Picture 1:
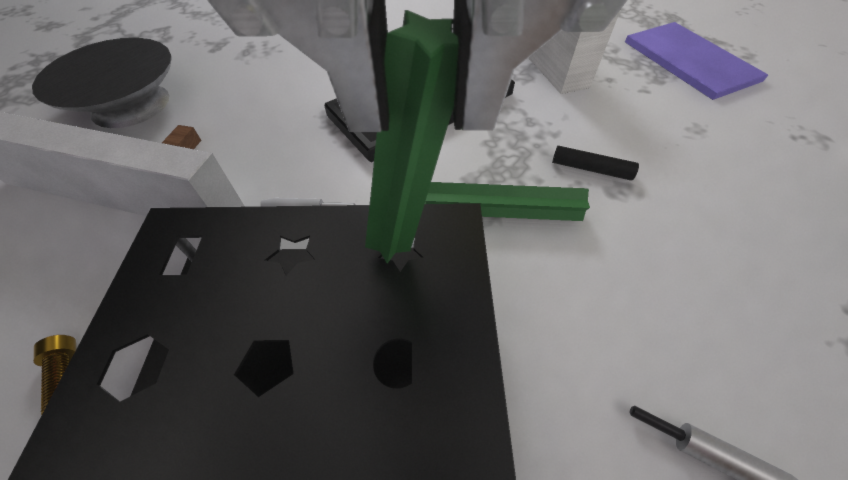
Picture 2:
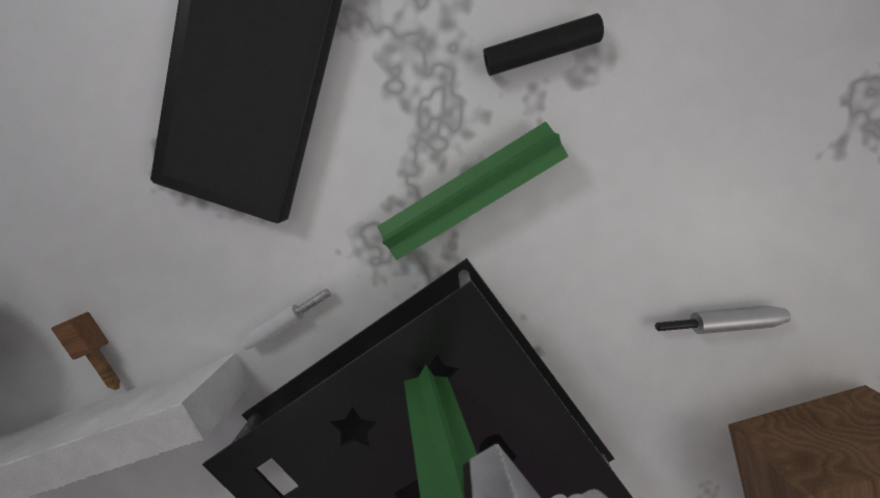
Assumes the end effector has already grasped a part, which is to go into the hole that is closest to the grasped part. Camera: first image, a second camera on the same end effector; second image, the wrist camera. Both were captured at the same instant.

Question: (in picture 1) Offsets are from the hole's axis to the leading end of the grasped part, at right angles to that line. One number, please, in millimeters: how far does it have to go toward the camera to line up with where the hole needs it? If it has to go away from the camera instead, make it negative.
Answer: +1.4 mm
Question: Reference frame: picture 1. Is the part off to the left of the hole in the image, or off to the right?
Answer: It's off to the left.
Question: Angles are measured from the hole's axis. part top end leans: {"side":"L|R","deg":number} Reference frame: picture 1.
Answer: {"side":"R","deg":10}
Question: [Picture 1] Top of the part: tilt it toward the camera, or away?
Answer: Away
